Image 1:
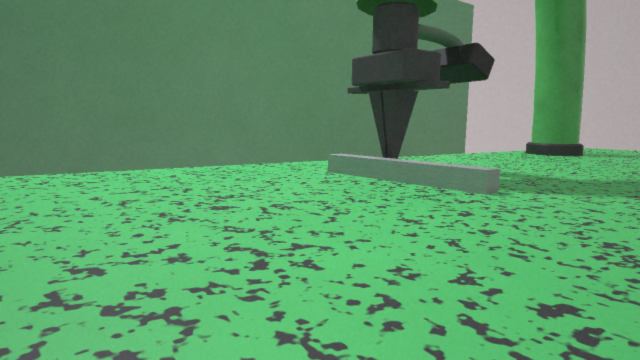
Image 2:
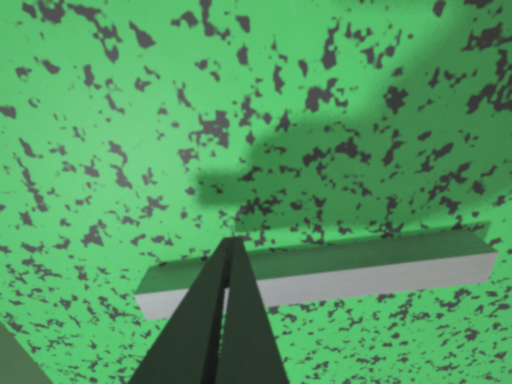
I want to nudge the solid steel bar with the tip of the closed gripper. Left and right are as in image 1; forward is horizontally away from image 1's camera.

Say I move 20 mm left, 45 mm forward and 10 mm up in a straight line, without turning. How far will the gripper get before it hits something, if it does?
All the way
